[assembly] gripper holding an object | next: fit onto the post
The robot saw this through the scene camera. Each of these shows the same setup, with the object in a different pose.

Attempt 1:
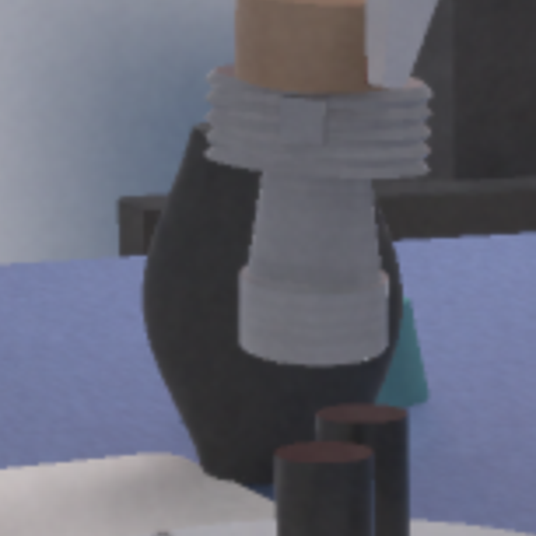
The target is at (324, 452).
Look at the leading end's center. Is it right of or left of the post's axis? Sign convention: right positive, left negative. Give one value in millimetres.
-2.0
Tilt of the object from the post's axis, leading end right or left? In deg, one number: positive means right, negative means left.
-2
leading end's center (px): (312, 344)
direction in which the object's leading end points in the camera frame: [-0.05, 0.91, 0.41]

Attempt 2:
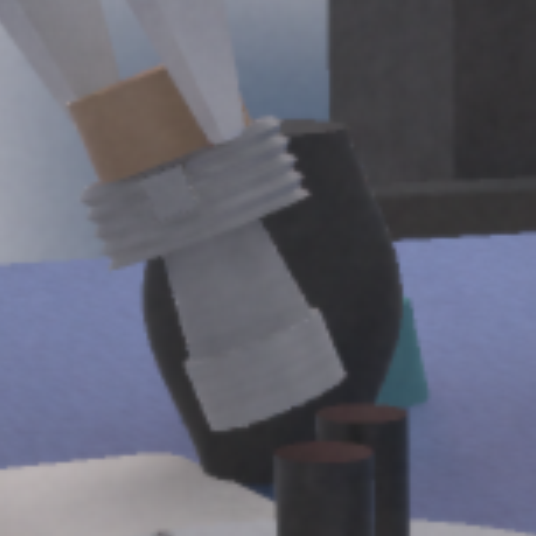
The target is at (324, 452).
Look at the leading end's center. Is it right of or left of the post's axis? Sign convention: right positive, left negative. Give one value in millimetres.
-9.5
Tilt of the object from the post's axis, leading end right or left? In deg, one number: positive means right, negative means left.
21
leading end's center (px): (278, 402)
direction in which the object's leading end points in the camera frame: [0.36, 0.89, 0.28]

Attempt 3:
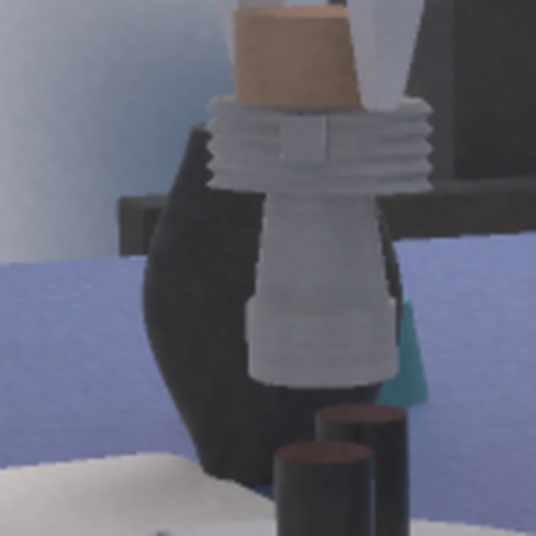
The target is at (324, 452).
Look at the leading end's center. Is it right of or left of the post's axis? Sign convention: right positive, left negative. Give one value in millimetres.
0.0
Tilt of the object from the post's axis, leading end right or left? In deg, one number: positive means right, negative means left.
0
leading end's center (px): (322, 373)
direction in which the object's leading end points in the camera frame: [0.00, 0.95, 0.32]

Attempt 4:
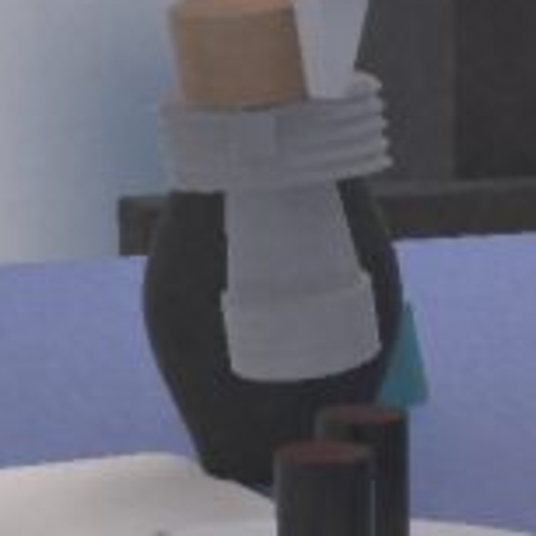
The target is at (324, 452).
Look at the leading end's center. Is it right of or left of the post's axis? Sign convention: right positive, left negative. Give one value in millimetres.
-3.4
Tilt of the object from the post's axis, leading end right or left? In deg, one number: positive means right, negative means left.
7
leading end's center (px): (306, 358)
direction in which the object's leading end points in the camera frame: [0.12, 0.91, 0.41]

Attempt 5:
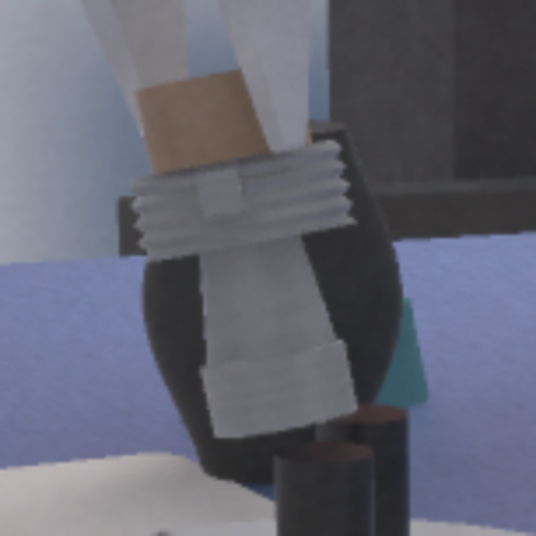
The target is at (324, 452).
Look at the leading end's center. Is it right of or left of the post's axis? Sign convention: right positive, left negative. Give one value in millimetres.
-7.9
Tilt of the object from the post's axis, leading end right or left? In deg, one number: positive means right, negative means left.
11
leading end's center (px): (286, 423)
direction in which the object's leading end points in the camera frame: [0.19, 0.96, 0.21]
